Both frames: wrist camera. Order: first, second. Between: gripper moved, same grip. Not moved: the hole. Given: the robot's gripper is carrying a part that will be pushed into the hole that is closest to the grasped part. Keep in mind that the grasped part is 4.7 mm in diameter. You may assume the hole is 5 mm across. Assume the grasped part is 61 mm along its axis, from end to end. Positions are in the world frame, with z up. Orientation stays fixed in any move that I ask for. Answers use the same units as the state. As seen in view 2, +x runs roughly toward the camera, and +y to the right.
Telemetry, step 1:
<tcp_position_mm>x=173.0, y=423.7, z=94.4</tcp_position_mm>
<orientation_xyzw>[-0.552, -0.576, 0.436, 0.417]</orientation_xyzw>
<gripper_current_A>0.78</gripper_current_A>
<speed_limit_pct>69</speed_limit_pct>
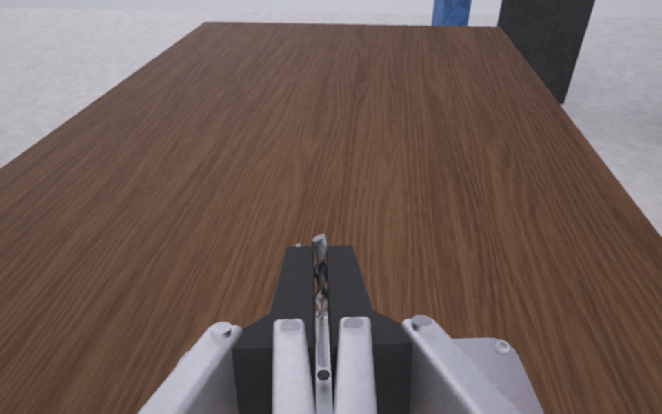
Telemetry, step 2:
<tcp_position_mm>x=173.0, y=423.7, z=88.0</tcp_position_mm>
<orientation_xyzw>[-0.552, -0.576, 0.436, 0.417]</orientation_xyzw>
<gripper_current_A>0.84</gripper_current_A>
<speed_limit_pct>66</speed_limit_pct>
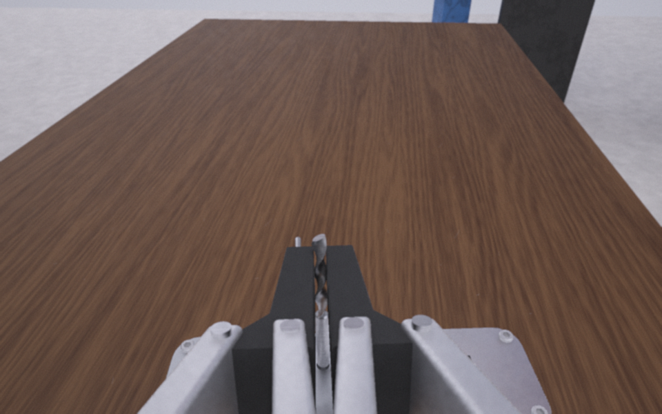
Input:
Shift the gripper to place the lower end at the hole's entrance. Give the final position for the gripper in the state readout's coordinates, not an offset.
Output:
x=173.0, y=423.6, z=86.8
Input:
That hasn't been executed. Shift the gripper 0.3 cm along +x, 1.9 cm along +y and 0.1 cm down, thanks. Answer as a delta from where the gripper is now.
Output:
x=3.0, y=19.0, z=-1.0
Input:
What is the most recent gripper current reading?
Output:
0.84 A
